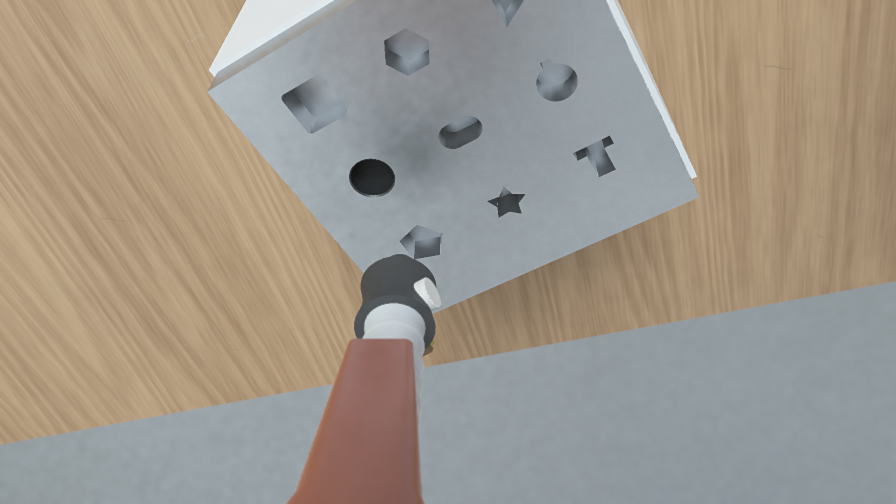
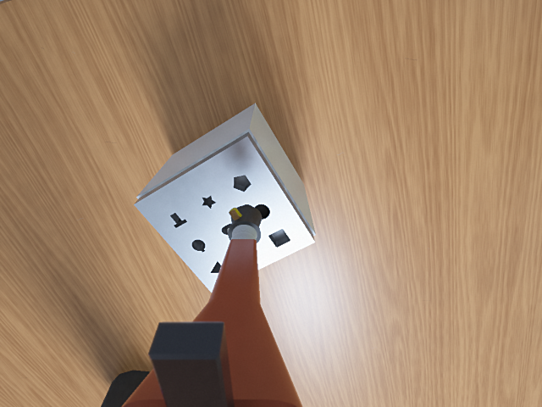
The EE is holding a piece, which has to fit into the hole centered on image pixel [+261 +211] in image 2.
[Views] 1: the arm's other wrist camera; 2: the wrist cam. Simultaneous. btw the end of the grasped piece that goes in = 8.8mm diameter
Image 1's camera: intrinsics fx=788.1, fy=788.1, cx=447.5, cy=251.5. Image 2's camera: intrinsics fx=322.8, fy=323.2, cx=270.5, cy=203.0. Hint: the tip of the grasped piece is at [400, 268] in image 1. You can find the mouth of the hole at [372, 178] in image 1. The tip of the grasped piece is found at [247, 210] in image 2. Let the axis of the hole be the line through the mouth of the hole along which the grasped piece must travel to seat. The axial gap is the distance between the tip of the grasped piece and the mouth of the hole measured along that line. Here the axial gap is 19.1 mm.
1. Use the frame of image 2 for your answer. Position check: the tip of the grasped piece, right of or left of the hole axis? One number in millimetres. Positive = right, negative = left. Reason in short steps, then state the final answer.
Tip at [247, 210], hole at [261, 211]
Gap along the axis ≈ 19.1 mm
Pushed straight in, it lands at [249, 195]
Its miss has a component of 13.5 px left
Scale that way ≈ 1.65 px/mm
Offset = 13.5 / 1.65 = 8.2 mm
So: -8.2
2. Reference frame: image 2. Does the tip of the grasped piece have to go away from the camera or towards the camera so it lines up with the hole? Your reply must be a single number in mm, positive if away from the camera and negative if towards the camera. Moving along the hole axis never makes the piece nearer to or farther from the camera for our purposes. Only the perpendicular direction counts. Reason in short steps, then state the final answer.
Image 2: tip at [247, 210], hole at [261, 211]
Image 1: tip at [400, 268], hole at [372, 178]
Let g be the gap along the axis, d the offset away from image 2's camera, and s the offset to the right in image 2
s ≈ -8.2 mm
In image 2 it looks -0.6 mm out along the axis: 0.47 g + 0.88 d + 0.04 s = -0.6
In image 1 it looks 18.9 mm out along the axis: 0.56 g - 0.83 d + 0.06 s = 18.9
Solving: g = 19.1 mm, d = -10.5 mm
So: 10.5
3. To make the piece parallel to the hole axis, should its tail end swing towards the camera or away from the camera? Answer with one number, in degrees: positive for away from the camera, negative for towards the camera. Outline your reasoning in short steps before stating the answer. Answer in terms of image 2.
If it were straight, the piece would be seen about 28° from end-on
It's seen about 34° from end-on
Its tail end leans 34 - 28 = 6° away from the camera, so its tip points towards the camera
So: -6
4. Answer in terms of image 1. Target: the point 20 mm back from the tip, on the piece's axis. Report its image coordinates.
[395, 323]
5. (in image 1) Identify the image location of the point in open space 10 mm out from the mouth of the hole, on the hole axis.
[368, 203]
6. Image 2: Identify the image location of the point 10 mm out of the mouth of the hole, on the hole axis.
[260, 220]
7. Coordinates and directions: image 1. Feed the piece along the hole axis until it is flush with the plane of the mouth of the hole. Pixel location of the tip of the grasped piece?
[404, 217]
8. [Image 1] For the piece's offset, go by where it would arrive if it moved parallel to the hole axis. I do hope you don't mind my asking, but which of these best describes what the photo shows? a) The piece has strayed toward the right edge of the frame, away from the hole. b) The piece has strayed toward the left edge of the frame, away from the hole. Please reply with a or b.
a
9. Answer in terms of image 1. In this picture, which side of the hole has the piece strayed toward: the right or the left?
It has strayed toward the right.
